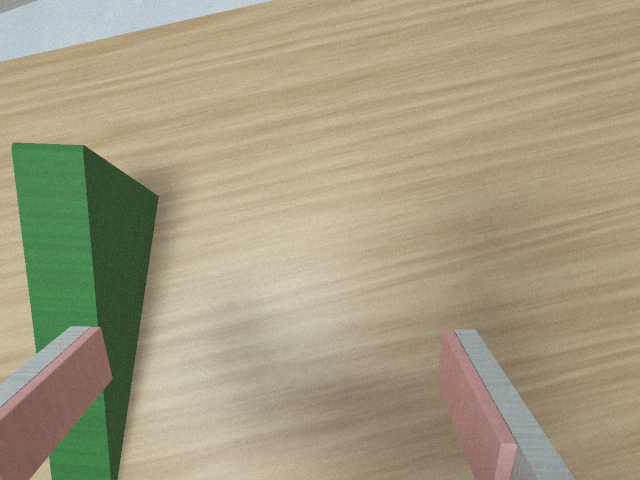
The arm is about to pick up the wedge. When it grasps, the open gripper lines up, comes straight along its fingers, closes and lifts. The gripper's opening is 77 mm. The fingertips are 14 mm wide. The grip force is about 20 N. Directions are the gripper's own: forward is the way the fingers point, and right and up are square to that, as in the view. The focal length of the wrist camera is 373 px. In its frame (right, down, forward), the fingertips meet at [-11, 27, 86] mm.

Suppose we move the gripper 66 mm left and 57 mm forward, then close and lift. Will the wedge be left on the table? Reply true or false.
false
